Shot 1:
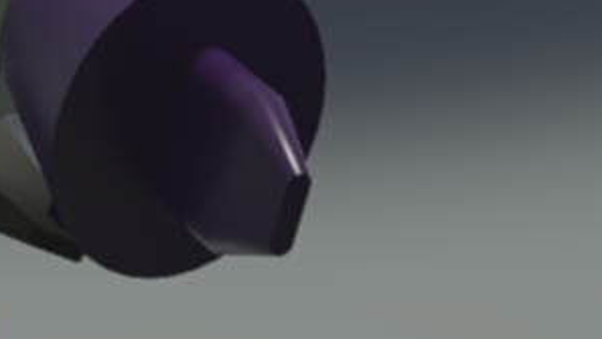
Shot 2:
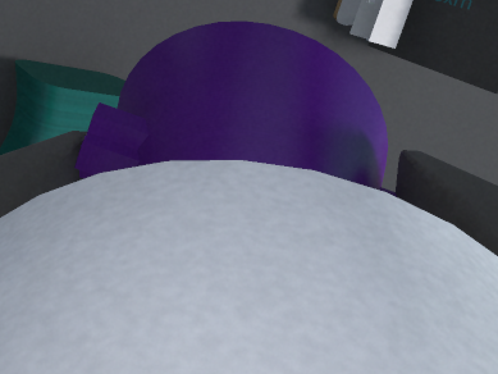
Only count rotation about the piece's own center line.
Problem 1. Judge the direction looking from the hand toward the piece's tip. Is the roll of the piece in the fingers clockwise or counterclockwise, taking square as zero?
clockwise
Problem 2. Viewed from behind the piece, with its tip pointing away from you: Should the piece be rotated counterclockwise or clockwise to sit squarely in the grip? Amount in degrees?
18.1° counterclockwise
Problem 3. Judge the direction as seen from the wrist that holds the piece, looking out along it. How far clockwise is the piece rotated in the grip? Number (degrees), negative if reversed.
18.1
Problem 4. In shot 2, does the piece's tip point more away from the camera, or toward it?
away
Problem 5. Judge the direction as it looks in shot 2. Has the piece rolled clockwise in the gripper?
yes
